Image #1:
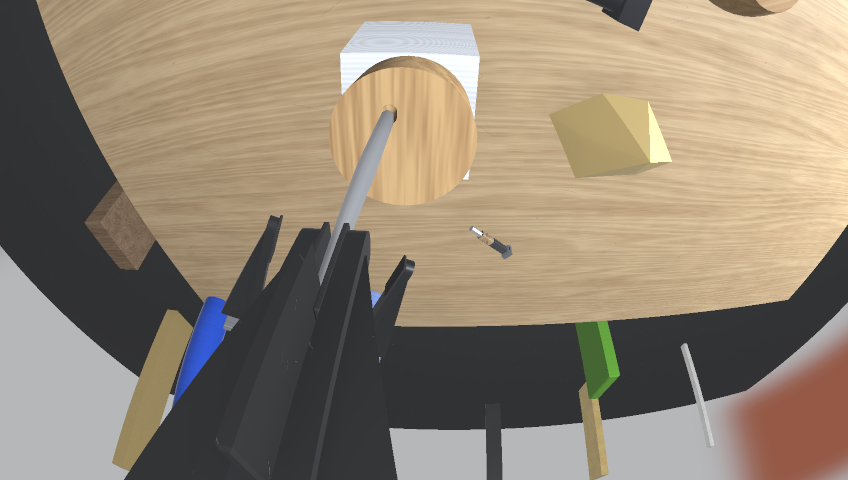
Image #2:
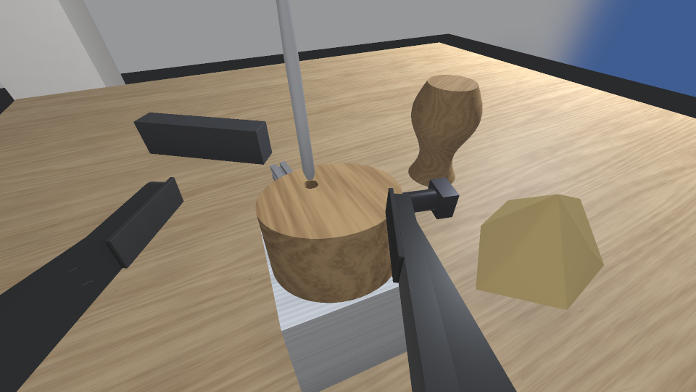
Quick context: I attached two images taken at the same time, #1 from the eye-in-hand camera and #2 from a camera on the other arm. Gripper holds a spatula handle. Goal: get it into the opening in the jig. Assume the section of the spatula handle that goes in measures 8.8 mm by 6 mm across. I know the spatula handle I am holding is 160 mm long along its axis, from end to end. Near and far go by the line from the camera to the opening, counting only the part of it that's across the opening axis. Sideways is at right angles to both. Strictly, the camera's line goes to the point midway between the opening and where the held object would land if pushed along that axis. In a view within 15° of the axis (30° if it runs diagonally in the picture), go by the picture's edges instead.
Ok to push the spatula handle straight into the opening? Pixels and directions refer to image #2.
Yes. It's lined up and straight, so slide it straight in.
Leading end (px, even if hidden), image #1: (388, 116)
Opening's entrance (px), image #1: (389, 114)
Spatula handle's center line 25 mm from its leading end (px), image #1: (380, 134)
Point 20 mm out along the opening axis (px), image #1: (383, 127)
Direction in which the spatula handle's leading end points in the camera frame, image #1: [0.04, -0.59, 0.81]
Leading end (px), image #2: (309, 178)
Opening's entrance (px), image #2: (310, 184)
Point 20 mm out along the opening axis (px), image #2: (305, 150)
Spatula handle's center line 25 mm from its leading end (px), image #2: (303, 134)
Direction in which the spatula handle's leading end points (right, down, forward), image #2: [0.07, 0.86, 0.50]
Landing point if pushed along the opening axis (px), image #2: (310, 184)
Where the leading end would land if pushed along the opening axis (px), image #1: (389, 114)
